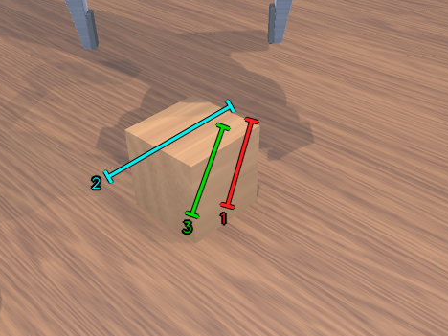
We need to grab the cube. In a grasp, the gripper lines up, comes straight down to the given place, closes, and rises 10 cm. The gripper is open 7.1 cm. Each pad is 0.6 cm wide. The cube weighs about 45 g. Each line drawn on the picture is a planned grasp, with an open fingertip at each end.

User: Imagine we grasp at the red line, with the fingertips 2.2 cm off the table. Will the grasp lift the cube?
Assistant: No
